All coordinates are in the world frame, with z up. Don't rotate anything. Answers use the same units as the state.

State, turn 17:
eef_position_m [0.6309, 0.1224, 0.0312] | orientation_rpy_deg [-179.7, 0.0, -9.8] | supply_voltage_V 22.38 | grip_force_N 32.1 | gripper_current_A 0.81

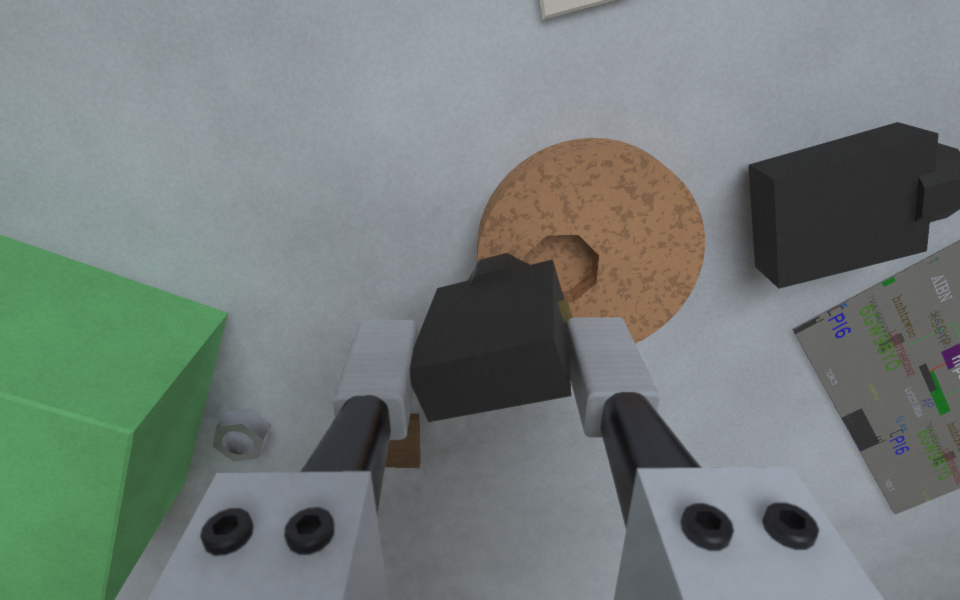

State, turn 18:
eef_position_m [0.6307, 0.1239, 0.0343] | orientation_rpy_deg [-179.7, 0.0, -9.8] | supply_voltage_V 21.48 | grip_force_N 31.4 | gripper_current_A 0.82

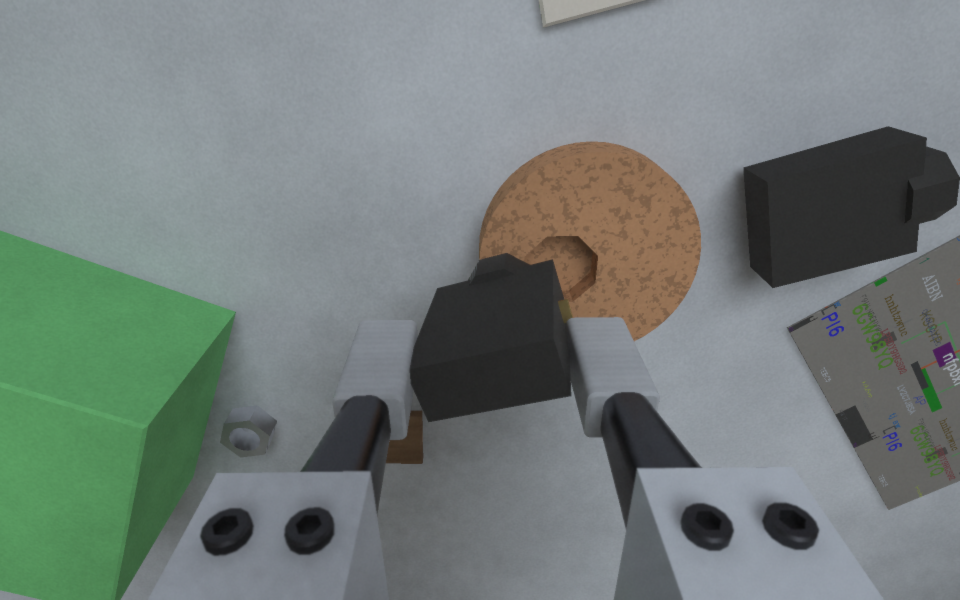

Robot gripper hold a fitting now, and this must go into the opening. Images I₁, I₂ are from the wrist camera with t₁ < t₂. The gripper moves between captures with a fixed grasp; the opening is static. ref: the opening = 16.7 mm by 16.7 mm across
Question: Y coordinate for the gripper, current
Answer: 0.1239
